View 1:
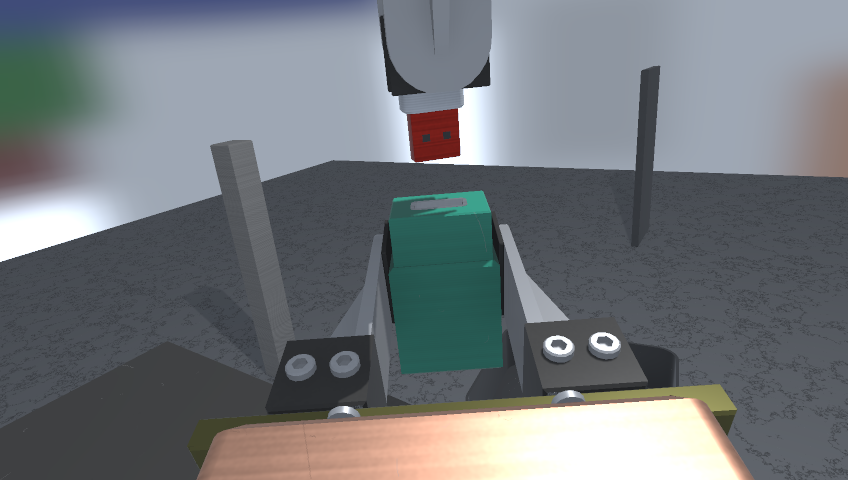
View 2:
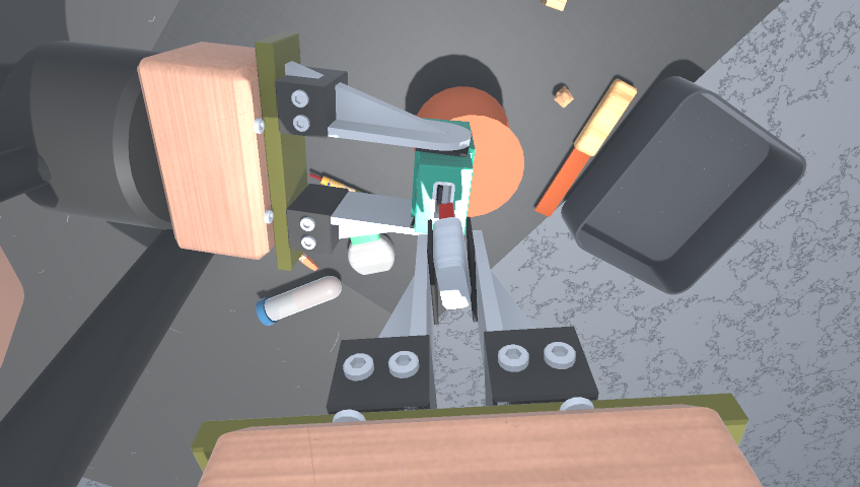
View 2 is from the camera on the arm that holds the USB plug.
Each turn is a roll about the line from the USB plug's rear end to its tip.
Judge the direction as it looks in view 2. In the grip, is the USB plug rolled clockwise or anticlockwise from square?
Anticlockwise
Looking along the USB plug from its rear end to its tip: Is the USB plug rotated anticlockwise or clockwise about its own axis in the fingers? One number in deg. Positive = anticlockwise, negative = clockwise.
6
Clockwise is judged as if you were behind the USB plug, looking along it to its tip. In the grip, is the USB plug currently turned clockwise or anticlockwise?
Anticlockwise
